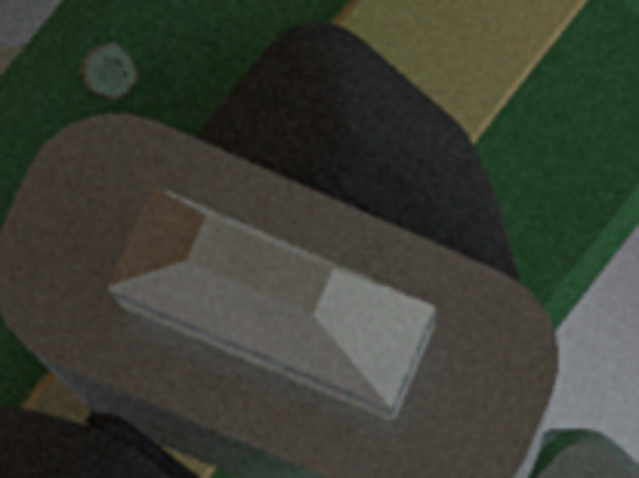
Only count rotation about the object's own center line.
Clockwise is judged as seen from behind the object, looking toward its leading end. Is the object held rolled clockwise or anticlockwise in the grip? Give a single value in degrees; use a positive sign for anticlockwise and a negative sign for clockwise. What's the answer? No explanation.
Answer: -14

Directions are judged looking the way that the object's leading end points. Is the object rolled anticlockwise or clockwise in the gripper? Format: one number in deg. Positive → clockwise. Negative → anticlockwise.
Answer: 14
